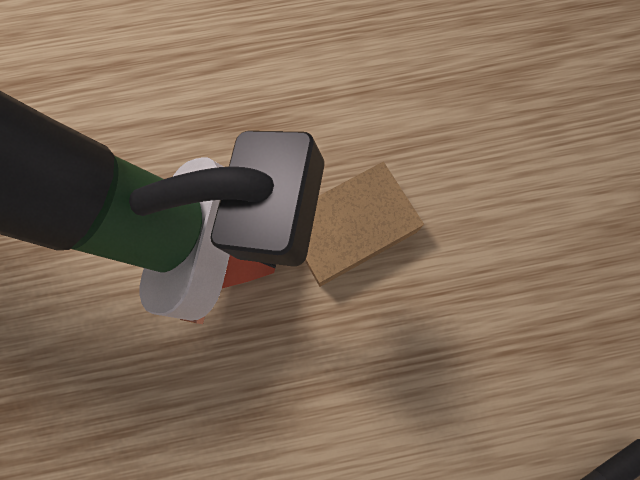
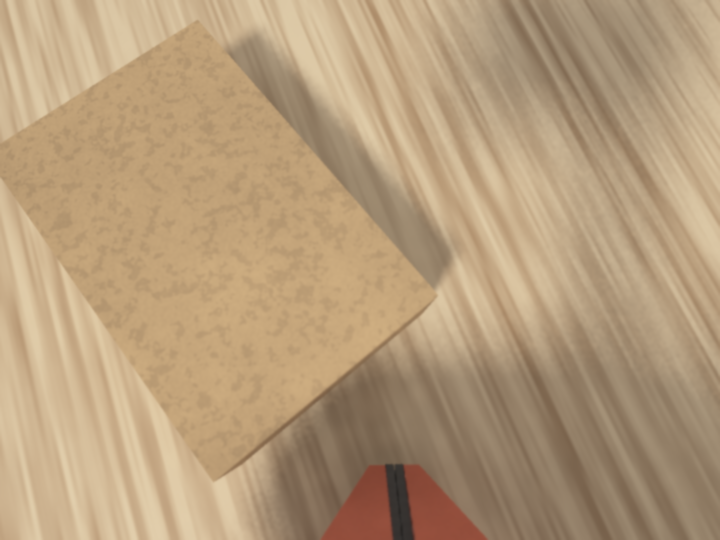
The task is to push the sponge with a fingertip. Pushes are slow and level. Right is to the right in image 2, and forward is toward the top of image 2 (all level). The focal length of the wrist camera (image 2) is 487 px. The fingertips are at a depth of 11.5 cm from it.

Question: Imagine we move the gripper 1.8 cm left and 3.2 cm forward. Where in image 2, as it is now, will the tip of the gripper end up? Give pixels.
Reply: [319, 352]

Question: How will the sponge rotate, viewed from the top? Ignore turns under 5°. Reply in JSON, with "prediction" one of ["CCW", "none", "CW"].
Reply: {"prediction": "none"}

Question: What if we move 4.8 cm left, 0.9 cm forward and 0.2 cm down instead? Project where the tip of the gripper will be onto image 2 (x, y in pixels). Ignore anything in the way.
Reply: [192, 450]
